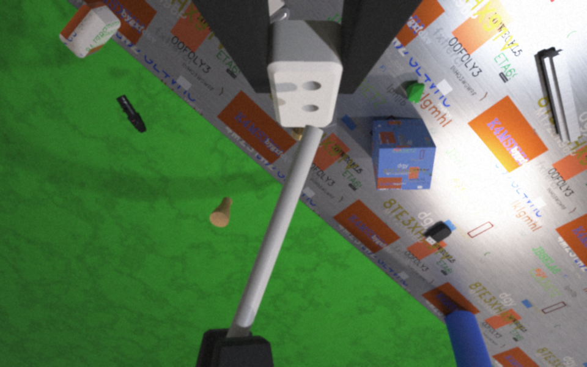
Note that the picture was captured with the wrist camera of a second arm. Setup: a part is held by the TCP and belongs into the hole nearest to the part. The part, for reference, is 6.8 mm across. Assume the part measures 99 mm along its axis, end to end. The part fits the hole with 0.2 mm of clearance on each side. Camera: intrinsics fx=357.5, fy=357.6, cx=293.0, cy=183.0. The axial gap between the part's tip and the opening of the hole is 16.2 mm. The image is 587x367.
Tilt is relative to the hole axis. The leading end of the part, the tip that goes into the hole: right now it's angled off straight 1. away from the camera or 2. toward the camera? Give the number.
2
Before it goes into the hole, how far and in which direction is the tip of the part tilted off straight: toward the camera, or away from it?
8° toward the camera
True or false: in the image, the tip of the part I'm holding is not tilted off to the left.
True
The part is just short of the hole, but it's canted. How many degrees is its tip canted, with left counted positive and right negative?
-20°
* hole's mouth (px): (311, 86)
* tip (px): (314, 128)
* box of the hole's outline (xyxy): [301, 81, 321, 90]
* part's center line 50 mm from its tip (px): (264, 261)
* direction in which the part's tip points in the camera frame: [0.35, -0.94, 0.07]
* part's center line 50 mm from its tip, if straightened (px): (313, 273)
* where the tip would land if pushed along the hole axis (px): (314, 86)
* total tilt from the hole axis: 21°
